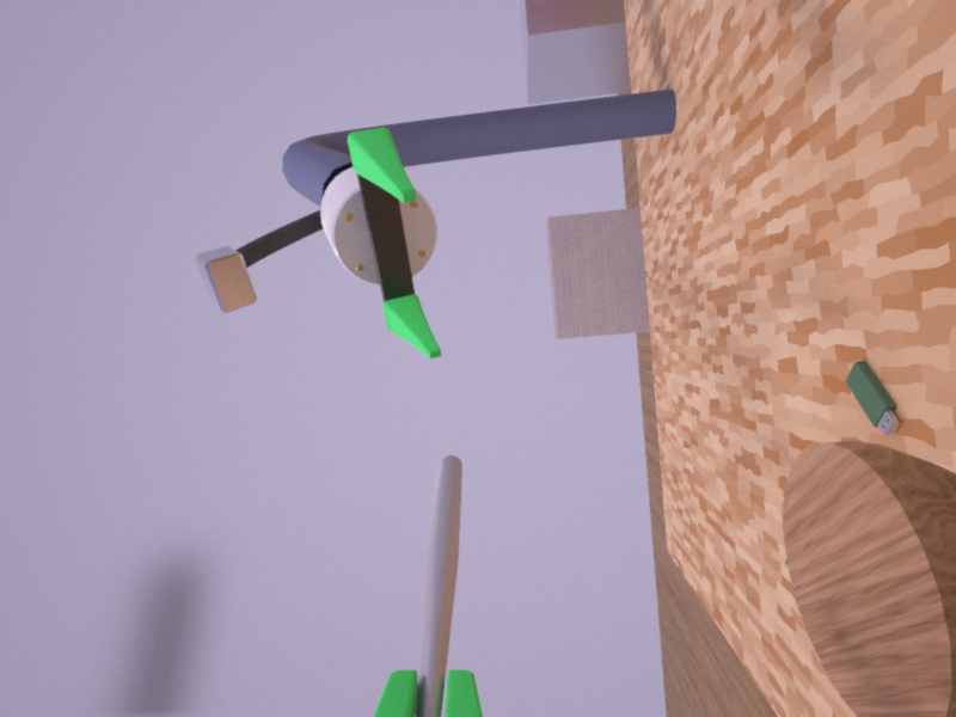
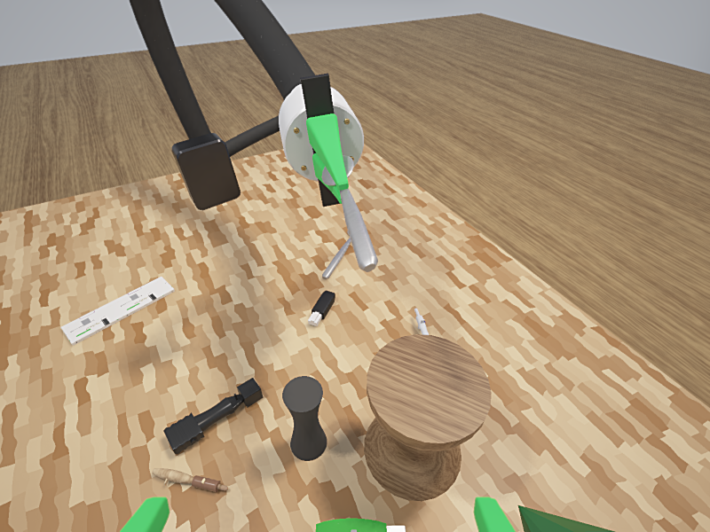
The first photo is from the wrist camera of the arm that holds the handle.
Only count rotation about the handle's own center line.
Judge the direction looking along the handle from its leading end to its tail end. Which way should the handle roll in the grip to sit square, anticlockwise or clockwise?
clockwise
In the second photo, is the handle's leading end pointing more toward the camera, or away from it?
toward
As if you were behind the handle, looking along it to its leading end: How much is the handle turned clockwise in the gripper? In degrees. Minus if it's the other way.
+23
